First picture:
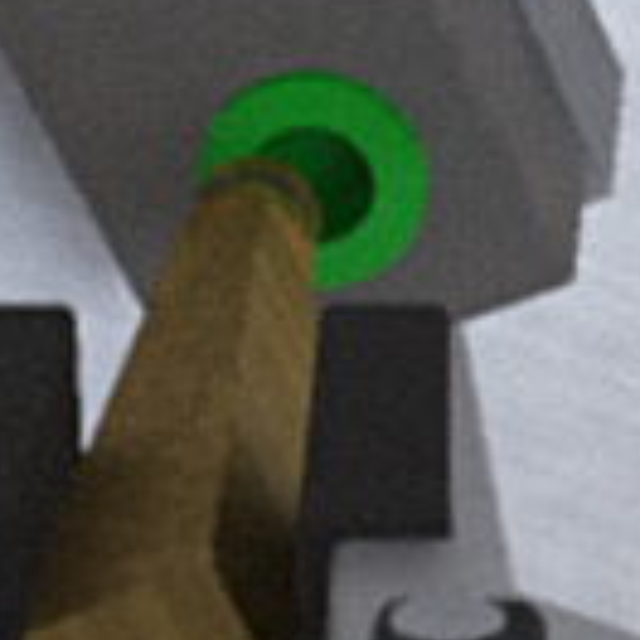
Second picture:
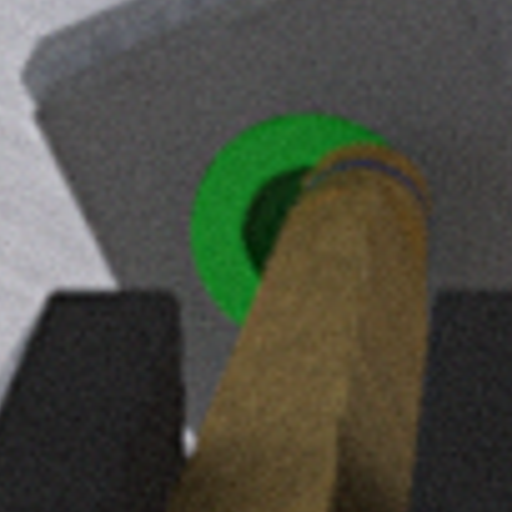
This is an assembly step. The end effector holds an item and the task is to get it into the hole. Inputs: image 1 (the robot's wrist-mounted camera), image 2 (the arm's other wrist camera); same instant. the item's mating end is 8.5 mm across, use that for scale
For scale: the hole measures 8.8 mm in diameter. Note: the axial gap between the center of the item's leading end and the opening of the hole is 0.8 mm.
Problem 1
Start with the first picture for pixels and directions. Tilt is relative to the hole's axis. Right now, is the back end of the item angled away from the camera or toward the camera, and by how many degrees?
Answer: Toward the camera, 9 degrees
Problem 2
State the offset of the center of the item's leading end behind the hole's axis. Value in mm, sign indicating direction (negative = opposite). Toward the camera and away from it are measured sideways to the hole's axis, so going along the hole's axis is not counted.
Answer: 3.0
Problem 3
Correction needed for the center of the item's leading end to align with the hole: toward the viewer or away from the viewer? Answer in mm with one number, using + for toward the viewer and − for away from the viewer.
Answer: 3.0
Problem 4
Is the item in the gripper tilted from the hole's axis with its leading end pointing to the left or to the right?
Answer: Left
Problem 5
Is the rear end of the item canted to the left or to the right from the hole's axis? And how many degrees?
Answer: 2 degrees right
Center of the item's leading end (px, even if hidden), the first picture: [254, 215]
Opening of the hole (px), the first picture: [310, 185]
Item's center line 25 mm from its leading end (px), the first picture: [231, 339]
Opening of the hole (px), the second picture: [308, 232]
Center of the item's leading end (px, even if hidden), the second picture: [365, 204]
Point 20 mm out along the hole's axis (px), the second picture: [312, 290]
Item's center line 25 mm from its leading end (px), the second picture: [342, 333]
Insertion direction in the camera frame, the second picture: [-0.08, -0.23, 0.97]
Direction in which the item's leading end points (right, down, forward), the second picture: [0.00, -0.37, 0.93]
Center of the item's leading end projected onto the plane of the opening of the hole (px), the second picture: [365, 202]
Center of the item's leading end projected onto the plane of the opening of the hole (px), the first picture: [256, 210]
